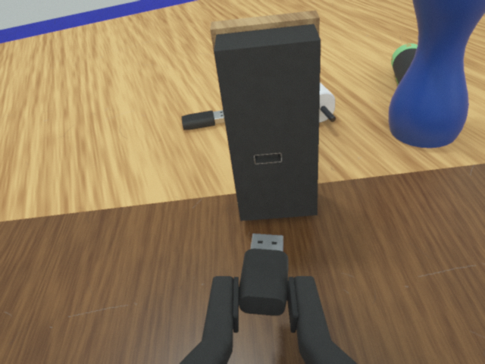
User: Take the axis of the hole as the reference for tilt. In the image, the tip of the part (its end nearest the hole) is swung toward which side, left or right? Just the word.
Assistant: right

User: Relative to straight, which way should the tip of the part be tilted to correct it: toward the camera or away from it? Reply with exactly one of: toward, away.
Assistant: toward

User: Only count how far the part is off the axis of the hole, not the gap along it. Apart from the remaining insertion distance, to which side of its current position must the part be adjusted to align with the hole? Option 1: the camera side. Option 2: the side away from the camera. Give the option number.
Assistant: 1

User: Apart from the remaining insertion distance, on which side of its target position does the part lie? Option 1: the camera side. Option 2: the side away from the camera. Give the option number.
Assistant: 2

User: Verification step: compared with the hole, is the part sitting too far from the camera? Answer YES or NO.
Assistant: YES

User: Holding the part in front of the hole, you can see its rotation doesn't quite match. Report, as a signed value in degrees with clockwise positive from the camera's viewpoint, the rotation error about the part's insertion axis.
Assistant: +6 degrees

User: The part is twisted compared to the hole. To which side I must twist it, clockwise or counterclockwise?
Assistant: Counterclockwise

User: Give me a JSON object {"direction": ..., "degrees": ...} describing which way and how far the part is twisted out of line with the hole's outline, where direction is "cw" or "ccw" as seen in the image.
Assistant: {"direction": "cw", "degrees": 6}

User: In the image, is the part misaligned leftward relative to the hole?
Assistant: Yes

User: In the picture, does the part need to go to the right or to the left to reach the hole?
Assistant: It needs to go to the right.

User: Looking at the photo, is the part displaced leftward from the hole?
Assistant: Yes
